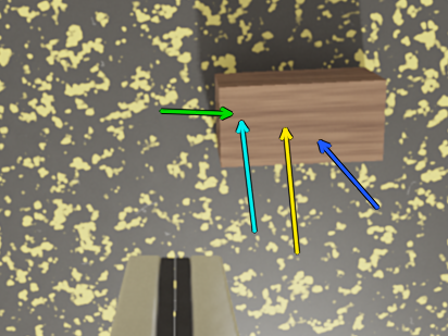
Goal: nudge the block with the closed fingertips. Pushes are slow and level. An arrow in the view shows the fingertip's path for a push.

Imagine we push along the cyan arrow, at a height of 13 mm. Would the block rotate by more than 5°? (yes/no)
yes
